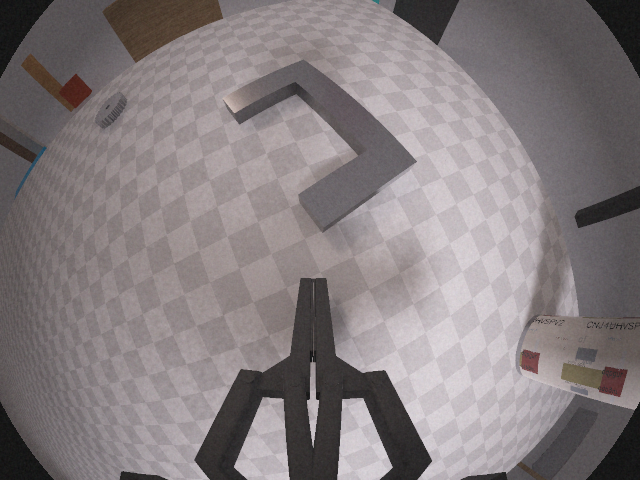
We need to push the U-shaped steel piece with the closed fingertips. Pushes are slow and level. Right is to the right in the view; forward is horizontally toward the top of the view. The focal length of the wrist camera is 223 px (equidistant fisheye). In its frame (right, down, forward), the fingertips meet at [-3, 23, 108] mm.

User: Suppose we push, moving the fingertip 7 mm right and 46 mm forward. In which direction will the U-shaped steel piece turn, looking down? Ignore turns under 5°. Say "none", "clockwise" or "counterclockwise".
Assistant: none
